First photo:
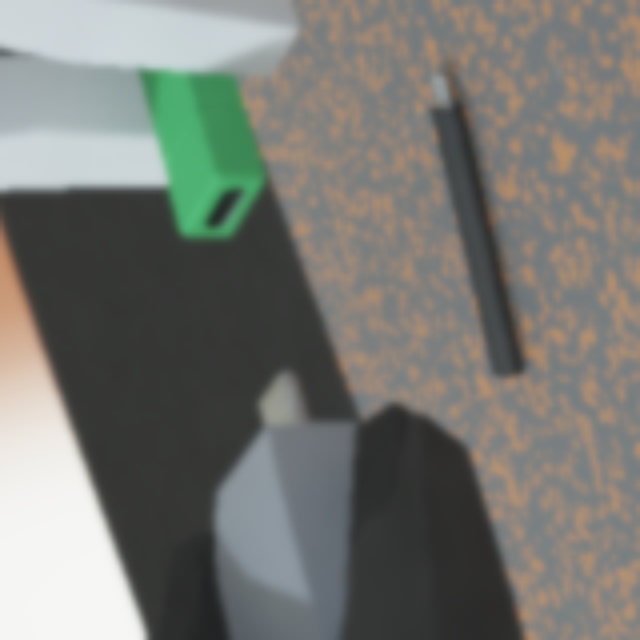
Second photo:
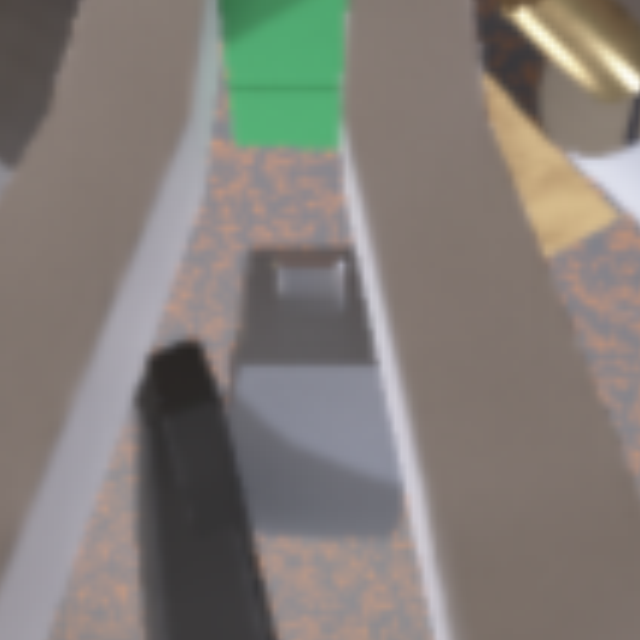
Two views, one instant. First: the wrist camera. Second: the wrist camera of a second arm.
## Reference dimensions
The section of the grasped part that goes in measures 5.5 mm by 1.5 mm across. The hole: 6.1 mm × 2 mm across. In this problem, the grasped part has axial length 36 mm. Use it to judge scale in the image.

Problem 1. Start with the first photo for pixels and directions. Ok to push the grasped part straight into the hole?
Yes. It's lined up and straight, so slide it straight in.
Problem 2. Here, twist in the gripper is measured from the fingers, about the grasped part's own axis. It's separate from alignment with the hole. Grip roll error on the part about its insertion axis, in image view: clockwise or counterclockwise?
counterclockwise
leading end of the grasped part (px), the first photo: (277, 388)
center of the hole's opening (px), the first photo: (224, 208)
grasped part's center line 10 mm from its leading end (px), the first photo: (308, 493)
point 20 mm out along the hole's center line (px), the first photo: (281, 402)
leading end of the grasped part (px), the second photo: (309, 259)
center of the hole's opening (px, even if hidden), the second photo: (298, 120)
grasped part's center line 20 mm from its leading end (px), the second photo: (321, 389)
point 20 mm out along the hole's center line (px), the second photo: (312, 270)
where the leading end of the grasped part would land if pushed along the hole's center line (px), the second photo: (296, 120)
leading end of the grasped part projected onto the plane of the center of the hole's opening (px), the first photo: (224, 209)
